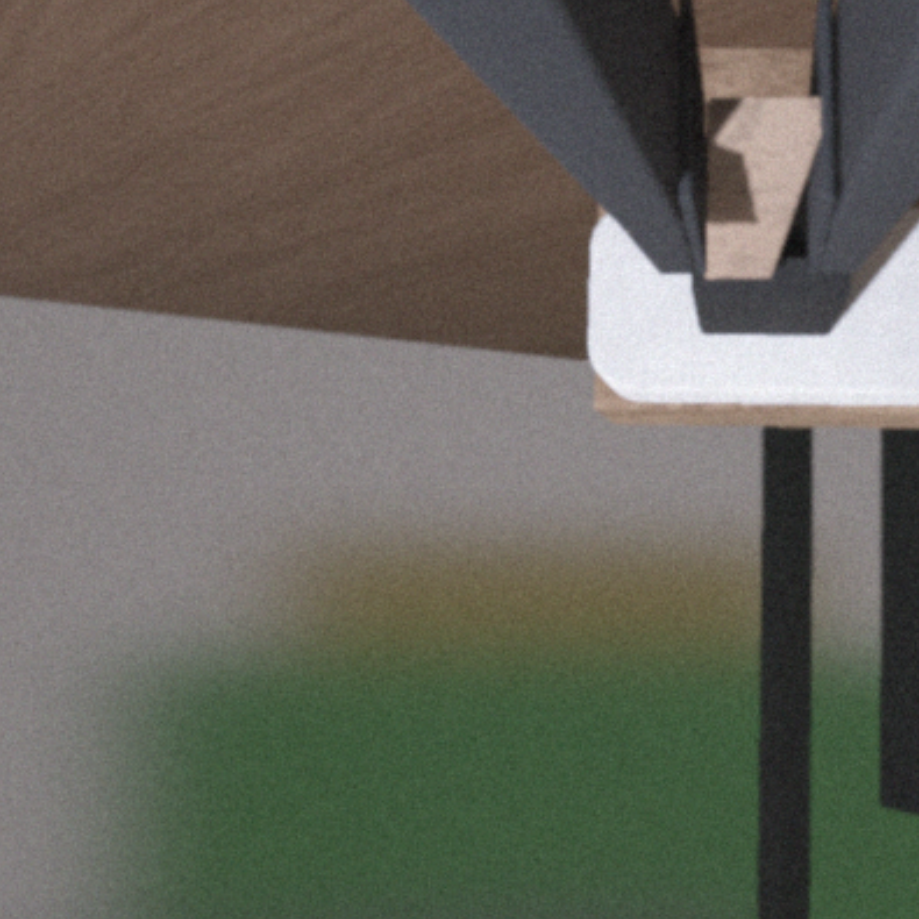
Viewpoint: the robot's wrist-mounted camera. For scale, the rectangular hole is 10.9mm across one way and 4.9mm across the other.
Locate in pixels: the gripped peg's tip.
(738, 266)

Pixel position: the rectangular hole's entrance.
(771, 241)

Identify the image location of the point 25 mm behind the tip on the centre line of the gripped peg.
(744, 234)

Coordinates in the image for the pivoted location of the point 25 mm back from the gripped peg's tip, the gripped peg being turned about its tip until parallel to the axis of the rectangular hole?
(738, 228)

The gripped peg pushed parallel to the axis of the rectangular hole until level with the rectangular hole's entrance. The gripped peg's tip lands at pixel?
(738, 269)

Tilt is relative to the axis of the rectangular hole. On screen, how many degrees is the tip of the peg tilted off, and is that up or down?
2°, up

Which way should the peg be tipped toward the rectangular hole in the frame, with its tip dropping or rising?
dropping

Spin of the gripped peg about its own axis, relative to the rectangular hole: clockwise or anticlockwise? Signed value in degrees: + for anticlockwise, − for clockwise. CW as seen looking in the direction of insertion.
1

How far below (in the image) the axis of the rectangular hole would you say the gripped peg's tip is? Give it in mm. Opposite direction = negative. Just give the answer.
4

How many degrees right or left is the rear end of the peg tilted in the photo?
2° right.

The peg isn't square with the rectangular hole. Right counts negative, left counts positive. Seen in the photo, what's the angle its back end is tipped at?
-2°

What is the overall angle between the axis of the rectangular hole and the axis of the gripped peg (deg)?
2
